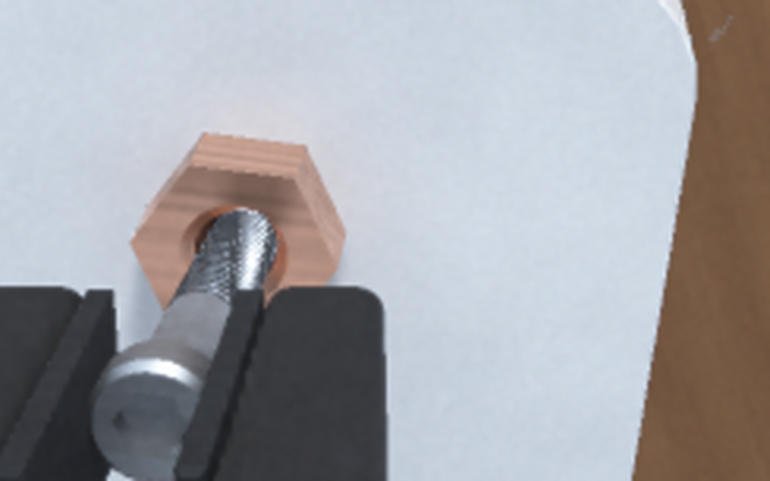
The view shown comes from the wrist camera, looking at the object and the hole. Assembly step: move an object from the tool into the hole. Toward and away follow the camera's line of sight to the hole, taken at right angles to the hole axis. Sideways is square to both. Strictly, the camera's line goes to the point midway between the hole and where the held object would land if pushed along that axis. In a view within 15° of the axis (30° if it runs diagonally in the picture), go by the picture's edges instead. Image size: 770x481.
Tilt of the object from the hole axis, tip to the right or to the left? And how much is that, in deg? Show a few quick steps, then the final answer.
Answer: Tip at (244, 240)
30 mm back along its center line: (167, 393)
If it were straight, that would be at (183, 405)
The difference has a component of 19.2 px to the left
At about 14.35 px/mm, that's 19.2 / 14.35 = 1.3 mm
Its tail end leans asin(1.3 / 30) = 2° that way, so its tip points to the right
So: right, 2 deg

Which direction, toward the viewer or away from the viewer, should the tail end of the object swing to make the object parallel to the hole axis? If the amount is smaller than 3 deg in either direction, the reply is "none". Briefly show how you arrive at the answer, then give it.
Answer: Tip at (244, 240)
30 mm back along its center line: (167, 393)
If it were straight, that would be at (183, 405)
The difference has a component of 5.3 px toward the viewer
At about 12.76 px/mm, that's 5.3 / 12.76 = 0.4 mm
Its tail end leans asin(0.4 / 30) = 1° that way, so its tip points away from the viewer
So: none

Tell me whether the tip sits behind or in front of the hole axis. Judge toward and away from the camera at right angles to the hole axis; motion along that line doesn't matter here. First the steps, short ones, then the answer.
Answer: Tip at (244, 240), hole at (233, 255)
Gap along the axis ≈ 2.8 mm
Pushed straight in, it lands at (248, 227)
Its miss has a component of 31.7 px toward the viewer
Scale that way ≈ 10.68 px/mm
Offset = 31.7 / 10.68 = 3.0 mm
So: in front

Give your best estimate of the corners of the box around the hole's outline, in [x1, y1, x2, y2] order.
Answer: [192, 217, 274, 293]

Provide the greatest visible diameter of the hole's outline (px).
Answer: 83 px

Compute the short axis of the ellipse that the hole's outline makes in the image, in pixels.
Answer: 75 px

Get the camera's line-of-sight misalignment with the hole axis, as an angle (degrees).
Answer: 25 deg

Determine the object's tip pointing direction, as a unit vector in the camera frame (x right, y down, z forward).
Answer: [0.04, -0.28, 0.96]

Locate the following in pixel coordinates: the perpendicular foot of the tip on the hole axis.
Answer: (228, 268)

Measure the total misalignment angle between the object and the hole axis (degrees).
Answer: 3 deg
